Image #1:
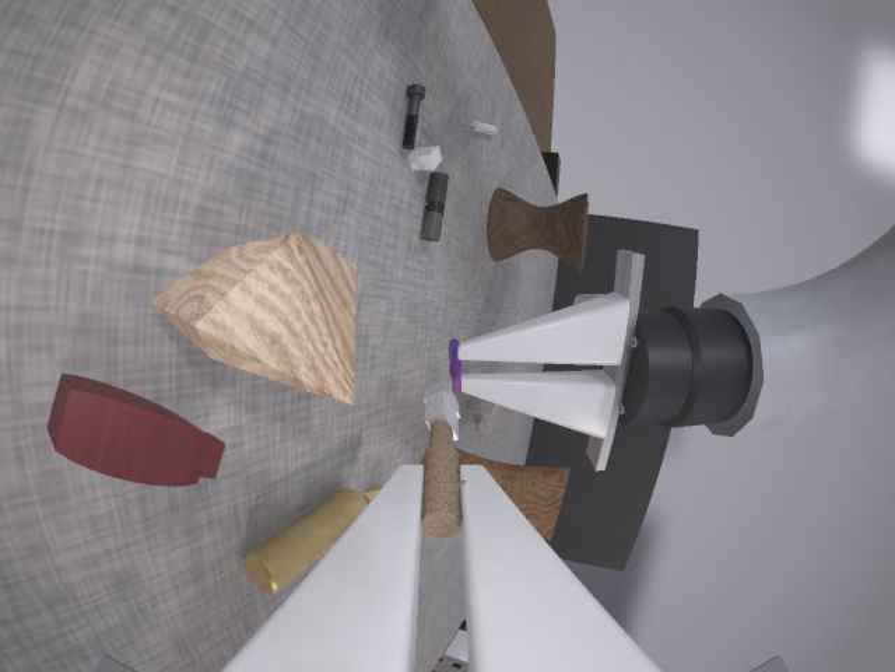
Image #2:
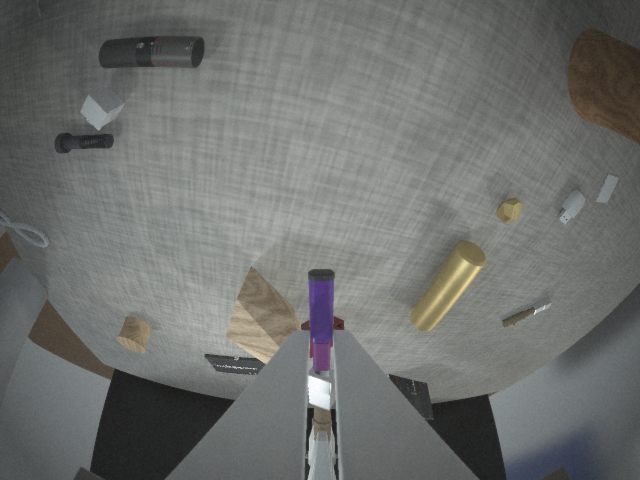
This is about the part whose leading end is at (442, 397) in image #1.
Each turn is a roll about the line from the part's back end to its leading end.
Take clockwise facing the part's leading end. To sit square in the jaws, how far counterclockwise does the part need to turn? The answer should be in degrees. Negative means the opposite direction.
+27
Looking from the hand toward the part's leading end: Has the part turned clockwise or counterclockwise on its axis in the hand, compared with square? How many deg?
27 degrees counterclockwise
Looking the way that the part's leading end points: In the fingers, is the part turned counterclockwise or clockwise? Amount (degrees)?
27 degrees counterclockwise
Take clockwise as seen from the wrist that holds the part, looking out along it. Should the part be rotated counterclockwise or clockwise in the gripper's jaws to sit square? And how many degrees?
27 degrees clockwise
